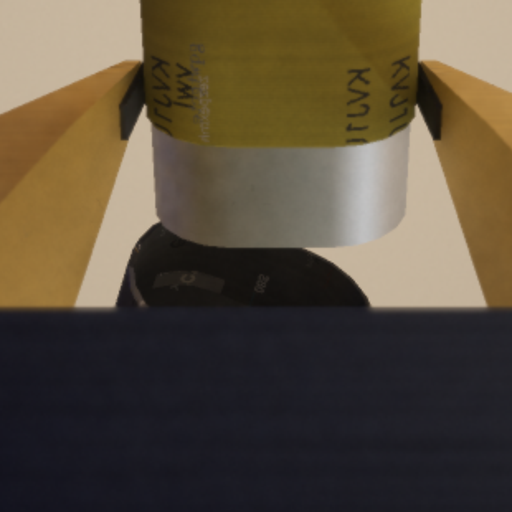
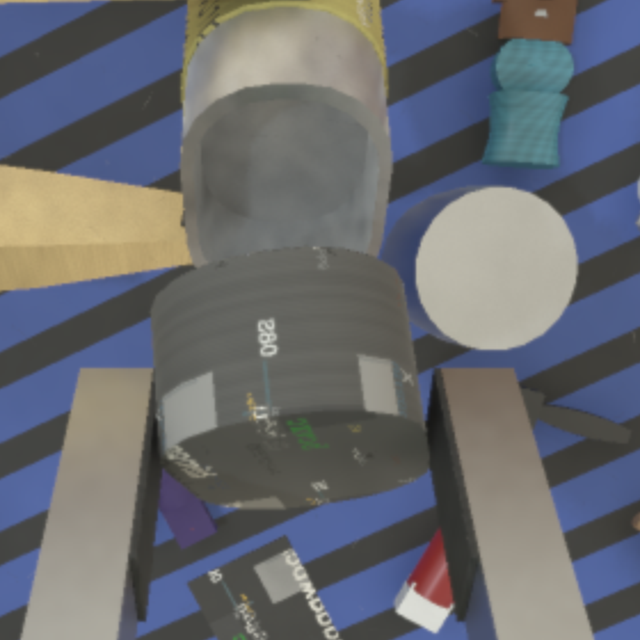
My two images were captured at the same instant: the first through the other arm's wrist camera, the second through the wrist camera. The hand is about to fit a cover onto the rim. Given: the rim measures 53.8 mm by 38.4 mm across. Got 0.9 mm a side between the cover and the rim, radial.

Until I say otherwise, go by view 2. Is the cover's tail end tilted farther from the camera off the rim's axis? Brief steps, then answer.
Leading end at [286, 325]
20 mm back along its center line: [298, 431]
If it were straight, that would be at [288, 416]
The difference has a component of 20.3 px farther from the camera
At about 3.41 px/mm, that's 20.3 / 3.41 = 6.0 mm
Its tail end leans asin(6.0 / 20) = 17° that way, so its leading end points closer to the camera
Answer: Yes
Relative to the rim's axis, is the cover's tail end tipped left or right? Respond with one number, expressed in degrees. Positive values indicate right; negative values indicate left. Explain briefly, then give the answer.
Leading end at [286, 325]
20 mm back along its center line: [298, 431]
If it were straight, that would be at [288, 416]
The difference has a component of 10.1 px right
At about 5.89 px/mm, that's 10.1 / 5.89 = 1.7 mm
Its tail end leans asin(1.7 / 20) = 5° that way, so its leading end points left
Answer: +5
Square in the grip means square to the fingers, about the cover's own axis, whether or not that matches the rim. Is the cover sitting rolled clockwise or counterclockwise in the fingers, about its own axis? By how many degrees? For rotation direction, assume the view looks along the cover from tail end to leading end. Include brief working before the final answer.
Across its leading end, its midline runs from [171, 345] to [406, 305]
Square in the fingers, that would run from [167, 336] to [405, 315]
So it's rolled about 11° counterclockwise
Answer: 11 degrees counterclockwise
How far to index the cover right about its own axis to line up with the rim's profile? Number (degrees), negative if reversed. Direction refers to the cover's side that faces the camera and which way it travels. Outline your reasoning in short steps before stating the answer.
Across its leading end, its midline runs from [171, 345] to [406, 305]
Matched to the rim, that would run from [166, 335] to [405, 315]
So it's rolled about 12° left
Answer: +12
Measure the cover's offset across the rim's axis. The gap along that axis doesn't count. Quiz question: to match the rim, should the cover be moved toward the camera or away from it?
Toward it
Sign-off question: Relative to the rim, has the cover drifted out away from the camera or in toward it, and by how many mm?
Out away from the camera, 5.9 mm
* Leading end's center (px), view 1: [254, 291]
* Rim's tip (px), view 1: [280, 196]
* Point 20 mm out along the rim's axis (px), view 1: [280, 274]
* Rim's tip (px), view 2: [285, 206]
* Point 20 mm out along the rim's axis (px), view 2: [286, 284]
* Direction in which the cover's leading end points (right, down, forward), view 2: [-0.09, -0.95, 0.31]
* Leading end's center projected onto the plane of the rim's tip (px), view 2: [285, 229]
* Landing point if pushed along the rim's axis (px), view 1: [253, 196]
